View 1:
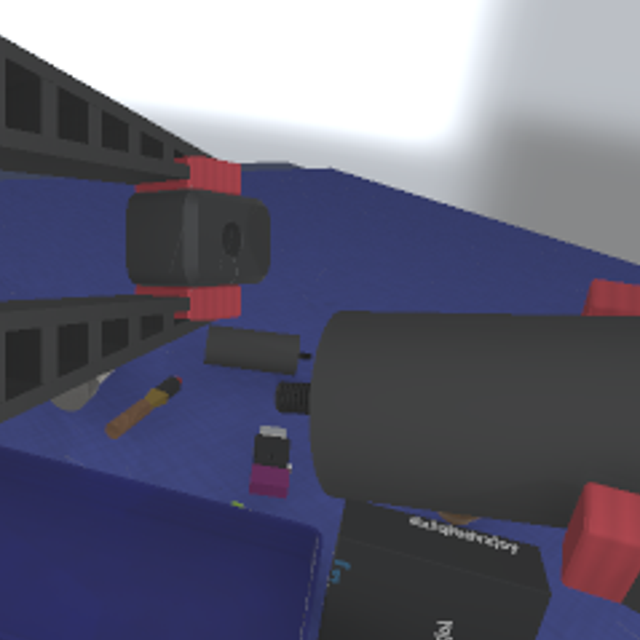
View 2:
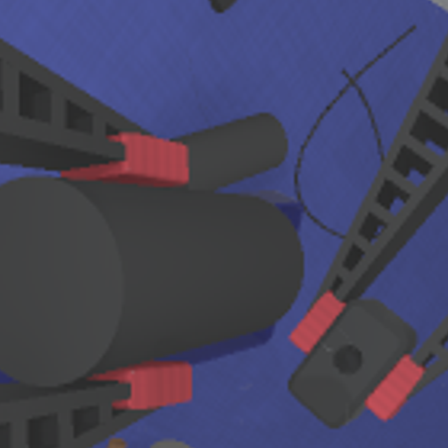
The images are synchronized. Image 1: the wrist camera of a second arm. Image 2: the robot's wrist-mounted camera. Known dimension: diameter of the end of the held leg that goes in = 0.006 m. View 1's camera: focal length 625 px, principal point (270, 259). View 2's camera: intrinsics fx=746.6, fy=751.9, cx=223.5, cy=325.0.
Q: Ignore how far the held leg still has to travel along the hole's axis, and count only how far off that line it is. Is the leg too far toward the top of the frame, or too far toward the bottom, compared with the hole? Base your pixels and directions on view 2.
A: Too far toward the top
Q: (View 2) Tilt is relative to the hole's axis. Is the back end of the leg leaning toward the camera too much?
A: No
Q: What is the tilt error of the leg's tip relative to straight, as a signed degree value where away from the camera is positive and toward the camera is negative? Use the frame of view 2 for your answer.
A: -2°
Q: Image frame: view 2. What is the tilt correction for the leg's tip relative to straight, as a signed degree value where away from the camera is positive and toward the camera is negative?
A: +2°
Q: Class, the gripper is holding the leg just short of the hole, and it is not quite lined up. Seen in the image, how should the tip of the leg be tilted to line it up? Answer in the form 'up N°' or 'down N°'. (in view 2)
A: down 4°
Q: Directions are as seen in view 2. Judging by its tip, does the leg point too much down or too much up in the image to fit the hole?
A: up
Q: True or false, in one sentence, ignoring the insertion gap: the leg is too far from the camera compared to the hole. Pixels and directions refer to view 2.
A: True, it is too far from the camera.
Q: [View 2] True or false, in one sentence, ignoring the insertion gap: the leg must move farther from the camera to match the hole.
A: False, it must not move farther from the camera.
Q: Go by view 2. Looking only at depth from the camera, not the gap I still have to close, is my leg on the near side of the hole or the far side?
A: It's on the far side.
